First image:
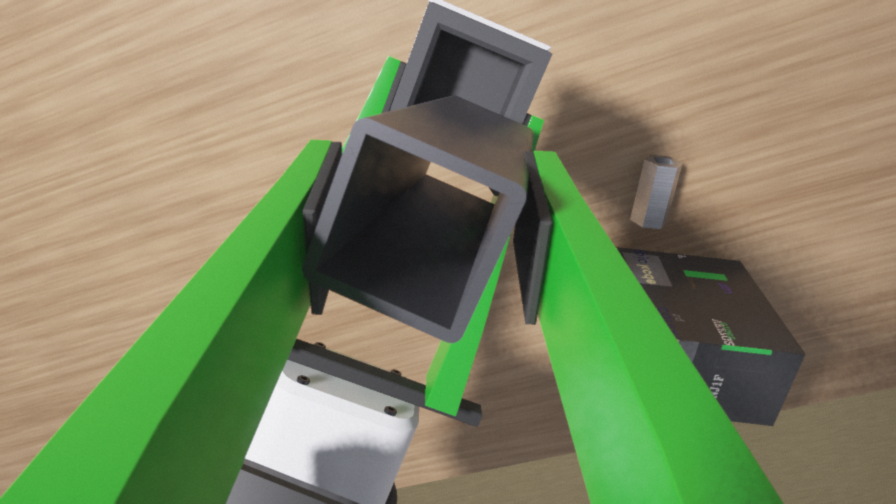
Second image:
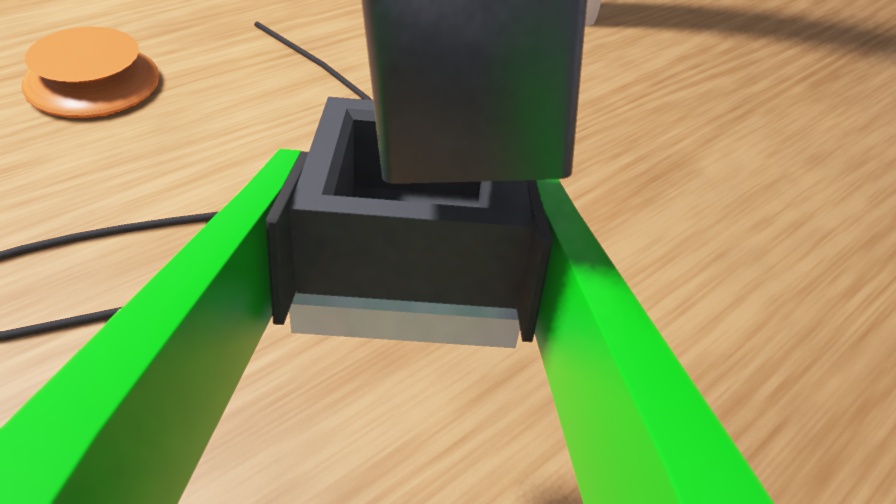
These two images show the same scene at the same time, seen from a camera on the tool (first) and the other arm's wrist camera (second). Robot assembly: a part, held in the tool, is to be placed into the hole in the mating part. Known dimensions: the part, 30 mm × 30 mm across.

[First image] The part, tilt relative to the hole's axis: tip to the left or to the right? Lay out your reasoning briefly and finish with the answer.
Tip at [475, 154]
50 mm back along its center line: [455, 178]
If it were straight, that would be at [475, 196]
The difference has a component of 19.9 px to the left
At about 3.91 px/mm, that's 19.9 / 3.91 = 5.1 mm
Its tail end leans asin(5.1 / 50) = 6° that way, so its tip points to the right
So: right
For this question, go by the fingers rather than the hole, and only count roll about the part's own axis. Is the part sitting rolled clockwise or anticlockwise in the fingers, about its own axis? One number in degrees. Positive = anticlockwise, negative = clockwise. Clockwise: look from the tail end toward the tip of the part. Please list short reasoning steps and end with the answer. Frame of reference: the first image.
Across its tip, its midline runs from [433, 136] to [516, 172]
Square in the fingers, that would run from [430, 151] to [520, 157]
So it's rolled about 20° clockwise
So: -20
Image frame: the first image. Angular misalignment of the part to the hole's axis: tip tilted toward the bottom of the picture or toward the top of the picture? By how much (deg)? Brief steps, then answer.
Tip at [475, 154]
50 mm back along its center line: [455, 178]
If it were straight, that would be at [475, 196]
The difference has a component of 17.4 px toward the top of the picture
At about 3.79 px/mm, that's 17.4 / 3.79 = 4.6 mm
Its tail end leans asin(4.6 / 50) = 5° that way, so its tip points toward the bottom of the picture
So: down, 5°
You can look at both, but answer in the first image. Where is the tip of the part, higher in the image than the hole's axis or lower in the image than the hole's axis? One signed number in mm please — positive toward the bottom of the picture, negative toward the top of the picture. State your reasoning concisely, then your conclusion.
Tip at [475, 154], hole at [466, 91]
Gap along the axis ≈ 14.1 mm
Pushed straight in, it lands at [475, 145]
Its miss has a component of 54.3 px toward the bottom of the picture
Scale that way ≈ 2.92 px/mm
Offset = 54.3 / 2.92 = 18.6 mm
So: 18.6
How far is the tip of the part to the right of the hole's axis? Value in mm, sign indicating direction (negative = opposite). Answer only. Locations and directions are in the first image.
3.3
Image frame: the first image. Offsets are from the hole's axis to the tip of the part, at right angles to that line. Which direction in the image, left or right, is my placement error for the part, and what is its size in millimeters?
Right, 3.3 mm
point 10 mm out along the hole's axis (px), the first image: [465, 95]
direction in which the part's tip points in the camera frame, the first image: [0.14, -0.27, 0.95]
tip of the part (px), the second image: [475, 136]
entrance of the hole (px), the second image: [418, 153]
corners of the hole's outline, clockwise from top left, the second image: [353, 112], [489, 124], [495, 203], [332, 190]
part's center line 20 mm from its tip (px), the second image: [473, 20]
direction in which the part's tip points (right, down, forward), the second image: [0.04, 0.80, 0.60]
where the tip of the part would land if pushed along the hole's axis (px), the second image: [466, 202]
